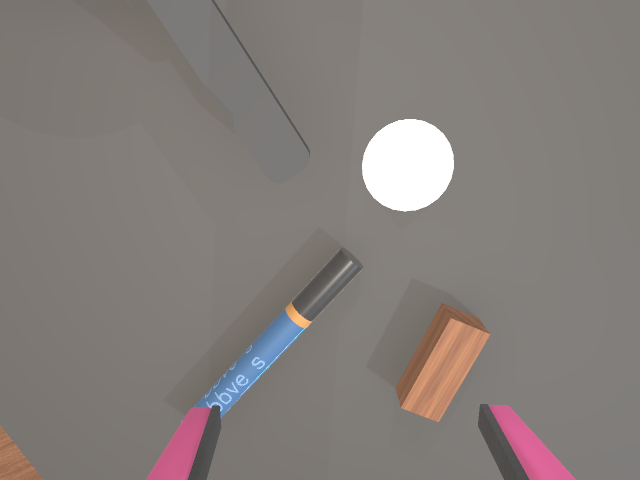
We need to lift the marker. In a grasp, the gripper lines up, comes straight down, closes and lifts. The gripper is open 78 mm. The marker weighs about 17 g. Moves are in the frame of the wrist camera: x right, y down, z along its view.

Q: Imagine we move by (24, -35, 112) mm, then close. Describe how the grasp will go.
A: It slips out as the fingers close.

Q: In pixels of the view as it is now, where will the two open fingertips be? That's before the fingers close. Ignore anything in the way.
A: (307, 275) and (454, 274)

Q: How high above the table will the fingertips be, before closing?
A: 9 mm
